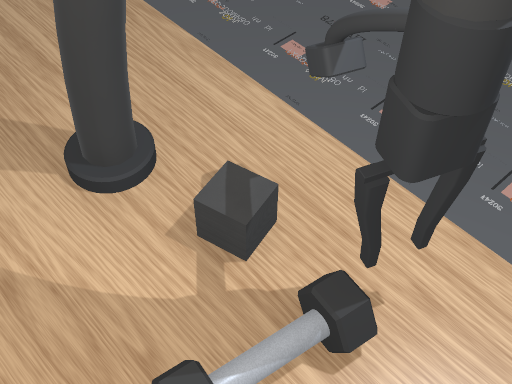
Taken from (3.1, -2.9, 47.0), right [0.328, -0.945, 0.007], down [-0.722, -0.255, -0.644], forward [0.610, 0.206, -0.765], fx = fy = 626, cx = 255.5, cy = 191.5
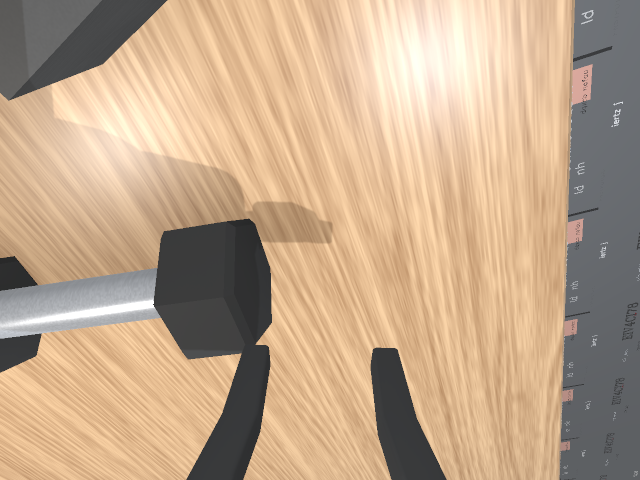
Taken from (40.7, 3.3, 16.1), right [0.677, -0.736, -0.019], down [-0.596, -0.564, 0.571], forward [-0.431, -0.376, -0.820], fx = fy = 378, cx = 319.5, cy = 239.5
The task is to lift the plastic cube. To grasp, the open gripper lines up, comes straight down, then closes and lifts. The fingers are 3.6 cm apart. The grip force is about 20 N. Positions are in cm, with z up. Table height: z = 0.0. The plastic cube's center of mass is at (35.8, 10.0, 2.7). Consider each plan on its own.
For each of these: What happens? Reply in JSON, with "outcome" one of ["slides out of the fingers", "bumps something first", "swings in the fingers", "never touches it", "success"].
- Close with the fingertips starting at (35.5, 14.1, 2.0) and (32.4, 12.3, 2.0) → {"outcome": "slides out of the fingers"}
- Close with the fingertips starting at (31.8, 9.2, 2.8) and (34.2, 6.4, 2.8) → {"outcome": "slides out of the fingers"}
